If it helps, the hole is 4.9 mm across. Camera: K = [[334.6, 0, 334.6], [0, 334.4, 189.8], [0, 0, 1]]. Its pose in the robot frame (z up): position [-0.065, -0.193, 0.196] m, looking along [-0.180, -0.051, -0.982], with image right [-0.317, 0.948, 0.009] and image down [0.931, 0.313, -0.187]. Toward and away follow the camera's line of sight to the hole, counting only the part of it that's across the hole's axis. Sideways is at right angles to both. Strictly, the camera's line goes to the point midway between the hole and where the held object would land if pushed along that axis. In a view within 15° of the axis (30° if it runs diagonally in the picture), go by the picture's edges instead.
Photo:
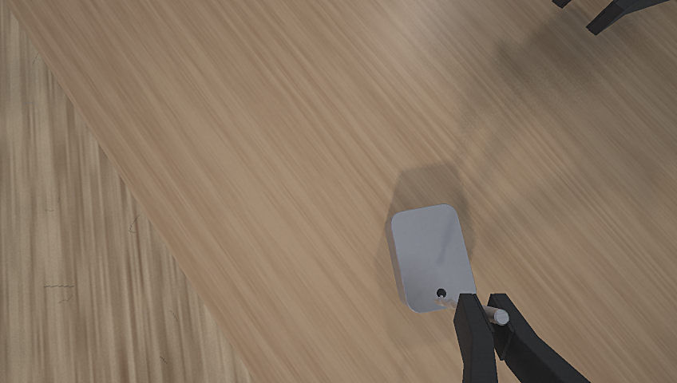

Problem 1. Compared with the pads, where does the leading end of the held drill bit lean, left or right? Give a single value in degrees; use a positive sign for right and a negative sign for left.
-2.1
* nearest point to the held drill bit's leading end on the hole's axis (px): (449, 296)
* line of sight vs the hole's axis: 18.5°

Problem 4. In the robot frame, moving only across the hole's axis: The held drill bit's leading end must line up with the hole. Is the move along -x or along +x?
-x

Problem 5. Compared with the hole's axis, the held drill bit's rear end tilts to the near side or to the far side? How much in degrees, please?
far side, 0.8°

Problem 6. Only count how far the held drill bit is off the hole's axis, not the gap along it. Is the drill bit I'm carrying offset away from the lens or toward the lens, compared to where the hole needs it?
It's offset toward the lens.

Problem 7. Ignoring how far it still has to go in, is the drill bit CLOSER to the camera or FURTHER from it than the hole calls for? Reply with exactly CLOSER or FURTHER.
CLOSER
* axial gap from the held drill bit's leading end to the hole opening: 11.7 mm
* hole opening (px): (441, 293)

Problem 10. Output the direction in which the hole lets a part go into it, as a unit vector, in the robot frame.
[0.00, 0.00, -1.00]

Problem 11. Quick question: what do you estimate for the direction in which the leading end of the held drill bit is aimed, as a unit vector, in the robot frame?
[0.04, -0.02, -1.00]

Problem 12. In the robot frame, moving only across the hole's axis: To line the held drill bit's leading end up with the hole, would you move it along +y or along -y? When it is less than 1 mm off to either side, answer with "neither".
+y

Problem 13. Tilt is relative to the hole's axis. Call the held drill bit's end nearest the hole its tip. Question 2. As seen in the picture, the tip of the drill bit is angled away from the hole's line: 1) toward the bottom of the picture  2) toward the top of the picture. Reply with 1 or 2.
1

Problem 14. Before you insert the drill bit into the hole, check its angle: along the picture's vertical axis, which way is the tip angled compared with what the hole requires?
Down
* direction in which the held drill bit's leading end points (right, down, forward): [-0.04, 0.22, 0.97]
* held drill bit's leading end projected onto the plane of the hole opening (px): (430, 296)
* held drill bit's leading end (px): (437, 299)
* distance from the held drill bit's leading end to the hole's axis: 5.9 mm
